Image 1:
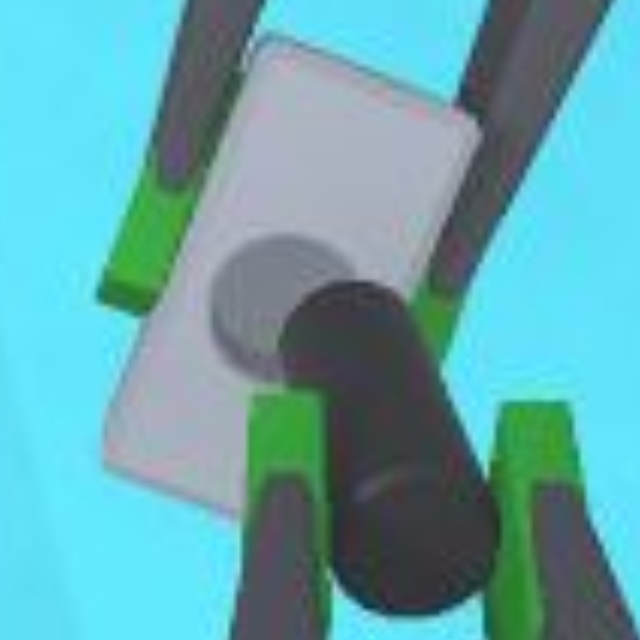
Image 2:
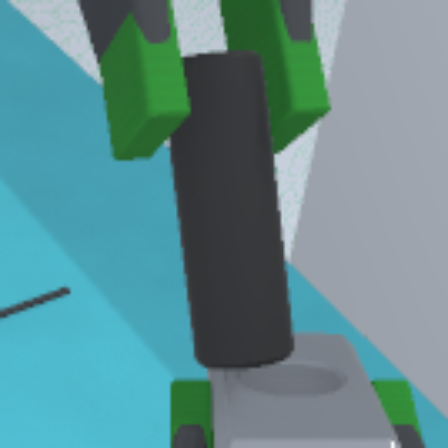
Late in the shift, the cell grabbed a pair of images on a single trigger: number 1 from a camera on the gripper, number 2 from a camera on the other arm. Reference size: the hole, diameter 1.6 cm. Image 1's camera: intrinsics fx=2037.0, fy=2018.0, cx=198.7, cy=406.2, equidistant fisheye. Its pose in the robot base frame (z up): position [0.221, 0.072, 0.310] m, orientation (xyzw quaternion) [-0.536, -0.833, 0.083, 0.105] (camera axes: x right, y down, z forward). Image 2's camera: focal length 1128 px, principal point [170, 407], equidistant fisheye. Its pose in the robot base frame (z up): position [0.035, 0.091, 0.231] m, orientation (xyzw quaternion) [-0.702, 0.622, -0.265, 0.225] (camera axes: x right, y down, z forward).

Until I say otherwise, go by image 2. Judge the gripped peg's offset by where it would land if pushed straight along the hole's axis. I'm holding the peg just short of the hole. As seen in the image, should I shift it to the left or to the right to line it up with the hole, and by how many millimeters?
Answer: To the right, 7.2 mm

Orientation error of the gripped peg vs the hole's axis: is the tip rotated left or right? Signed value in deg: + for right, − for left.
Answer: 8

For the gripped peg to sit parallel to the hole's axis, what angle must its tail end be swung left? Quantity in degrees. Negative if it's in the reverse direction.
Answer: -8

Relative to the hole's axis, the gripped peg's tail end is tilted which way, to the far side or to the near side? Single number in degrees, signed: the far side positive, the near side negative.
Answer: 8

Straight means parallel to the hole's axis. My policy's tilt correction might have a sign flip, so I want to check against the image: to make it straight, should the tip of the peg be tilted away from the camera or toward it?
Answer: The tip should be tilted away from the camera.
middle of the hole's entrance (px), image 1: [286, 312]
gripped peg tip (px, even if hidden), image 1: [349, 343]
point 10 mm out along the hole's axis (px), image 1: [290, 331]
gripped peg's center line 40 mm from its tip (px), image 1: [407, 515]
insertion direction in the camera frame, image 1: [0.00, -0.24, 0.97]
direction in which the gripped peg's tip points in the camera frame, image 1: [-0.06, -0.41, 0.91]
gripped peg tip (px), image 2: [245, 360]
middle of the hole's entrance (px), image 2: [291, 377]
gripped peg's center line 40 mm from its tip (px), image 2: [214, 97]
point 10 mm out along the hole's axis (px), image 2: [294, 314]
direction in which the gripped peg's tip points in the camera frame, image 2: [0.12, 0.97, 0.22]
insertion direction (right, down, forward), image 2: [0.00, 0.93, 0.36]
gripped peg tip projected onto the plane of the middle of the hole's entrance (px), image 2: [245, 376]
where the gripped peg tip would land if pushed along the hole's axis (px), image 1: [347, 338]

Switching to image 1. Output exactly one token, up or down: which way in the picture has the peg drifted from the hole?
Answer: down

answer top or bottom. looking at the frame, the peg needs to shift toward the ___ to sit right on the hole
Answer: top

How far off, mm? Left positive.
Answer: -6.6 mm
